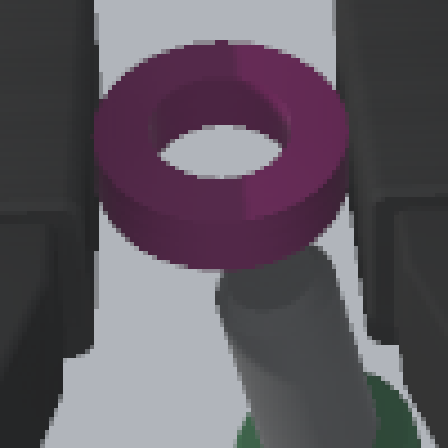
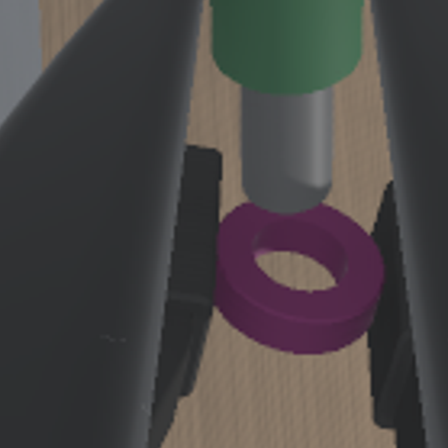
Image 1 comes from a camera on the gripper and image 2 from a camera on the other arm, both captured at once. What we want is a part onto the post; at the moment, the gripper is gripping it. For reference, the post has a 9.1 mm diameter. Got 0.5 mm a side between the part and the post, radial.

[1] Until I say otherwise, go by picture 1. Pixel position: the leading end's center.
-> [222, 175]

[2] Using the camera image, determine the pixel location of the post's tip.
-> [271, 273]

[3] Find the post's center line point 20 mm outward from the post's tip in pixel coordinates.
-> [204, 58]

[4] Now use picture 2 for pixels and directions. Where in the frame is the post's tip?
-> [286, 191]

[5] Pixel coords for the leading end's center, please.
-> [300, 254]

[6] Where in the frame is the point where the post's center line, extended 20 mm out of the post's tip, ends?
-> [286, 337]

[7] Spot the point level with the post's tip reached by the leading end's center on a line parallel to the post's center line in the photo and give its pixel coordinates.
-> [300, 186]

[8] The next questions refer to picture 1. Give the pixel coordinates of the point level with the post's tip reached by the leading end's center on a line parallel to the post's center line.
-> [252, 269]

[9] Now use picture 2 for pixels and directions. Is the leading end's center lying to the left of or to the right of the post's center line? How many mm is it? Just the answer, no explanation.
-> Right, 1.4 mm

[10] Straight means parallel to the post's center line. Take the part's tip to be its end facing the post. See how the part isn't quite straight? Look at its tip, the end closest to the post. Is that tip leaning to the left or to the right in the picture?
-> Right

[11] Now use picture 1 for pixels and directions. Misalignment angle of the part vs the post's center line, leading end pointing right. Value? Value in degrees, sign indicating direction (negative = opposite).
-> -11.6
